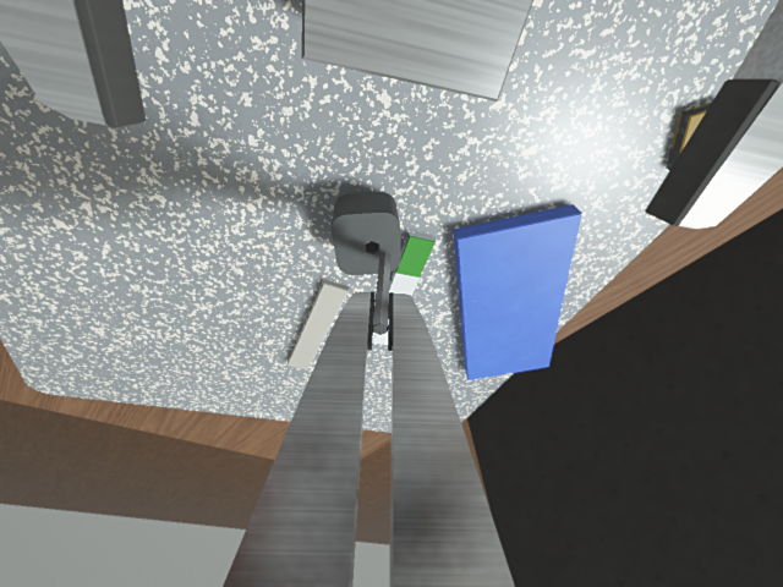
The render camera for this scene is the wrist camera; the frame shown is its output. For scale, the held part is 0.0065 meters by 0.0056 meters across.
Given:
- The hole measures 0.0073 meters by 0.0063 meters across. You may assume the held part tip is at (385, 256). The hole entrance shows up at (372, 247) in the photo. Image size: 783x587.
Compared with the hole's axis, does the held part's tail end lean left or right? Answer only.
Left
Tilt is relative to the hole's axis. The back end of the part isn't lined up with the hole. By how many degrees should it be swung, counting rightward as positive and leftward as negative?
+5°
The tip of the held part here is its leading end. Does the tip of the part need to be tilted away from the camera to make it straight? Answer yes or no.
no
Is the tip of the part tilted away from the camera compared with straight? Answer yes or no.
yes
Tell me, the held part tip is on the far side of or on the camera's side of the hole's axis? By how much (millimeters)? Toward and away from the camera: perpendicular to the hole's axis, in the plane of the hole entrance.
5 mm to the far side
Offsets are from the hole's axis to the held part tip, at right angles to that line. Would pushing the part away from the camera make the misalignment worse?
Yes
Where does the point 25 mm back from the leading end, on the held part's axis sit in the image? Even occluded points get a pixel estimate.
(383, 285)
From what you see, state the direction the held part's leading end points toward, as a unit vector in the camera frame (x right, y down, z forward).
[0.02, -0.60, 0.80]
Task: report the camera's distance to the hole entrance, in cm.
16.3 cm
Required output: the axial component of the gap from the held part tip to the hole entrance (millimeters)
0
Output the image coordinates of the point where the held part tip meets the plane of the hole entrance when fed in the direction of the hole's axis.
(385, 256)
